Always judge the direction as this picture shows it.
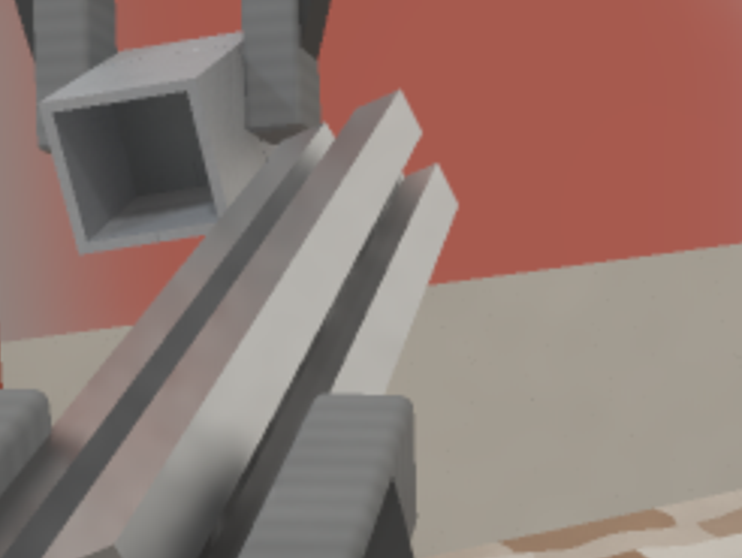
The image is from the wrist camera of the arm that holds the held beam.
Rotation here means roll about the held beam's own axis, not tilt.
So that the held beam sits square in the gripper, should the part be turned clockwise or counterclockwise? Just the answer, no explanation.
Clockwise
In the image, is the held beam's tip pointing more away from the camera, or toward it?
Away
